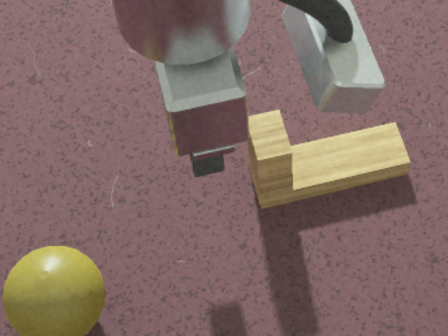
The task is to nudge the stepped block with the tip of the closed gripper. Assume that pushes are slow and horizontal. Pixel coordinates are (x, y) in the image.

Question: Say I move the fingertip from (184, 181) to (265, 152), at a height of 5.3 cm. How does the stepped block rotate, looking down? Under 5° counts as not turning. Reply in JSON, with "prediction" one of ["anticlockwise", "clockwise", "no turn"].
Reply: {"prediction": "no turn"}
